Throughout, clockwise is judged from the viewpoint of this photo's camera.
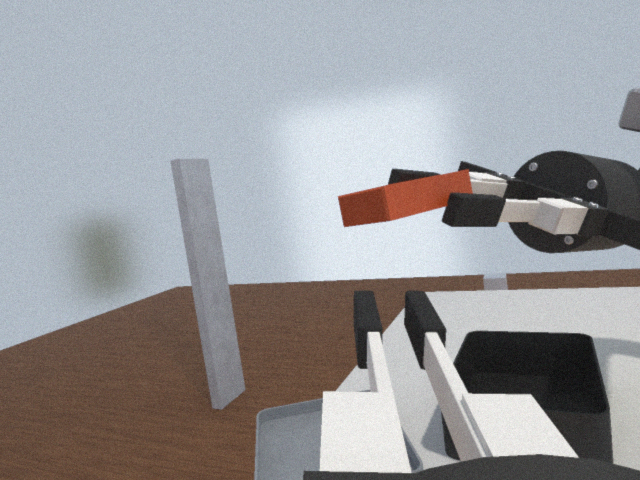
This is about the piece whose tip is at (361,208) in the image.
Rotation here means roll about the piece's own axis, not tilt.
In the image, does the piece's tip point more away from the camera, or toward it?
Toward
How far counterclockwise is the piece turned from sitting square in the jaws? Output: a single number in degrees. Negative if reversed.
26
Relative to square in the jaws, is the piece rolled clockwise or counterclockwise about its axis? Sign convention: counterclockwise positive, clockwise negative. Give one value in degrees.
26
